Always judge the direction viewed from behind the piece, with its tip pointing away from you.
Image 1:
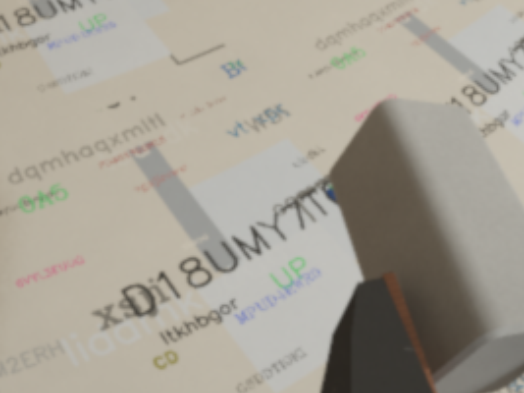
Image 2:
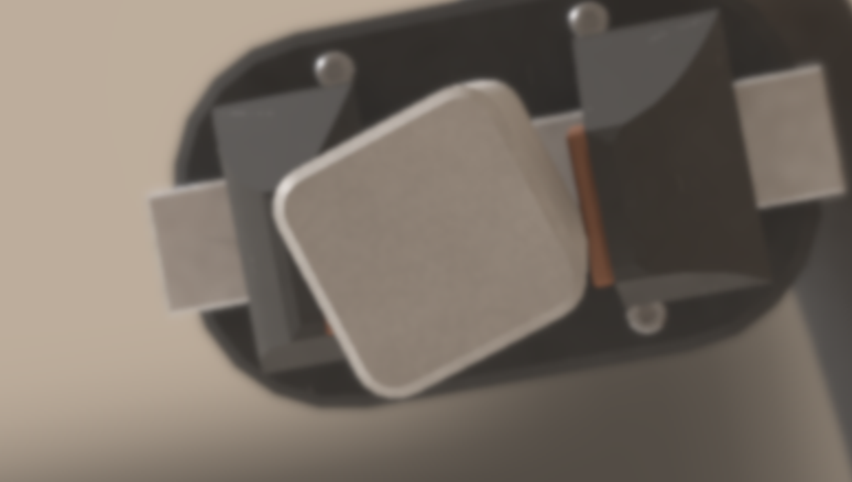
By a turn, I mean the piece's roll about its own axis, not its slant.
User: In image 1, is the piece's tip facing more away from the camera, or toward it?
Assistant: Away
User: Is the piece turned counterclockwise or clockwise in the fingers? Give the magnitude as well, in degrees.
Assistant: 18° clockwise
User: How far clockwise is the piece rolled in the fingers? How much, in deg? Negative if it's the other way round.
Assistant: 18
